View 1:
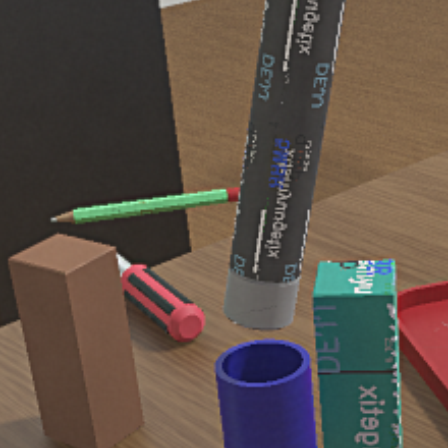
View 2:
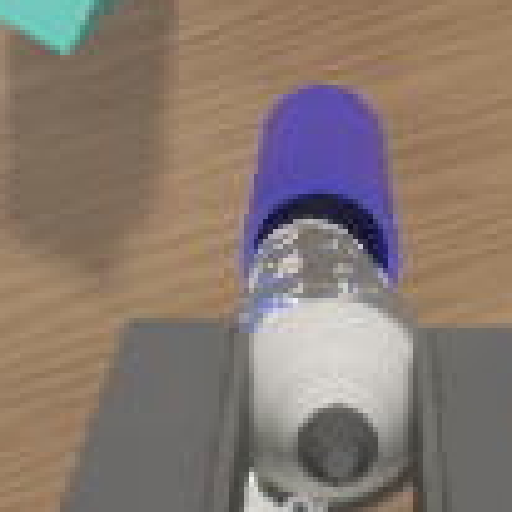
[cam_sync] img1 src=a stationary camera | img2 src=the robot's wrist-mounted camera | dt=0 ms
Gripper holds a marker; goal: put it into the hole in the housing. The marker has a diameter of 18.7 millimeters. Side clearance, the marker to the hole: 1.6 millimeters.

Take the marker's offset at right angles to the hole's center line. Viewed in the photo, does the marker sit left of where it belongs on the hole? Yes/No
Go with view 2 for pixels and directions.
Yes
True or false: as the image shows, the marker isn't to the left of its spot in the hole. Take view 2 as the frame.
False
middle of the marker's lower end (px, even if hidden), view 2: (310, 280)
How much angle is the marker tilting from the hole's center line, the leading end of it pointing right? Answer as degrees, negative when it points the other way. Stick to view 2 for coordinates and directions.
-1
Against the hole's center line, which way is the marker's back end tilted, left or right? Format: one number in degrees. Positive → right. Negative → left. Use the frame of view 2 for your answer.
1
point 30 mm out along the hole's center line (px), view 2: (318, 320)
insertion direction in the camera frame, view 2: [0.00, -0.26, 0.97]
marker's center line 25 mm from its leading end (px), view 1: (271, 228)
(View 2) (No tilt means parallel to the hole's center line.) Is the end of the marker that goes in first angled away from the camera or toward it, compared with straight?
away
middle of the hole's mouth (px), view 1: (262, 362)
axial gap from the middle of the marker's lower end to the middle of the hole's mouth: 12.9 mm
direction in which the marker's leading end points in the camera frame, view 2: [-0.02, -0.03, 1.00]
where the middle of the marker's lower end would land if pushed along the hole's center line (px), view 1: (261, 359)
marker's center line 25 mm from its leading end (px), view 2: (313, 295)
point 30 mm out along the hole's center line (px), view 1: (252, 260)
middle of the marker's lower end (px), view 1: (257, 317)
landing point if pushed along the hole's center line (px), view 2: (311, 255)
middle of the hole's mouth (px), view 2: (320, 257)
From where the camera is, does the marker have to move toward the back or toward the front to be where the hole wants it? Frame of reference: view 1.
front
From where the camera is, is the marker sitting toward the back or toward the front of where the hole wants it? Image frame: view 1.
back
